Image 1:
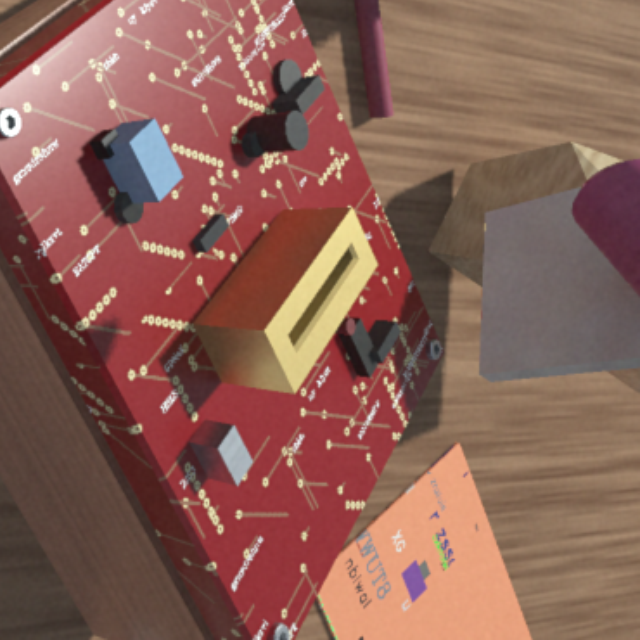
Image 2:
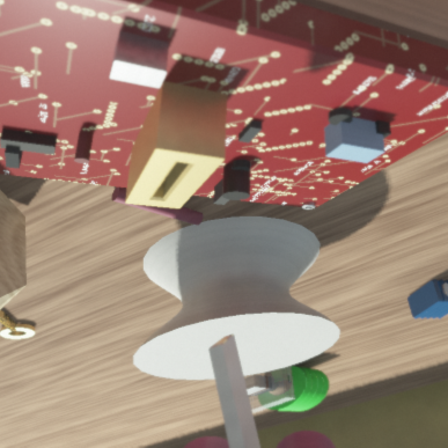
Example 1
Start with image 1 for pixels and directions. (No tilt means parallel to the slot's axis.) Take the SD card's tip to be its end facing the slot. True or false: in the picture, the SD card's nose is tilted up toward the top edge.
False

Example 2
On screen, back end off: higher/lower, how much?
Higher, 12.4°

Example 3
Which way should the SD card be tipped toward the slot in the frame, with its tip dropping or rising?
rising

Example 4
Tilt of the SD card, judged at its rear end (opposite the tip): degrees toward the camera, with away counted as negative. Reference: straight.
10.3°

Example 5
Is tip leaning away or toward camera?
away

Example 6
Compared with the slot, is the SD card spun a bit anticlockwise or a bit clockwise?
anticlockwise

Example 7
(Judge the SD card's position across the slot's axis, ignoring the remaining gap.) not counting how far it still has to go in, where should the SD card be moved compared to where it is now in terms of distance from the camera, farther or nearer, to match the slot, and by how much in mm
farther, 13.5 mm

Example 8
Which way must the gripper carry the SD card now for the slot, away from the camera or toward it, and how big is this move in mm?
Away from the camera, 13.5 mm.

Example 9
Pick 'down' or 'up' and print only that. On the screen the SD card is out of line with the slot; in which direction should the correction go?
down

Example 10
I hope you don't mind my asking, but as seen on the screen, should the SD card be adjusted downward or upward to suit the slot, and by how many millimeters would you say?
Downward, 1.4 mm
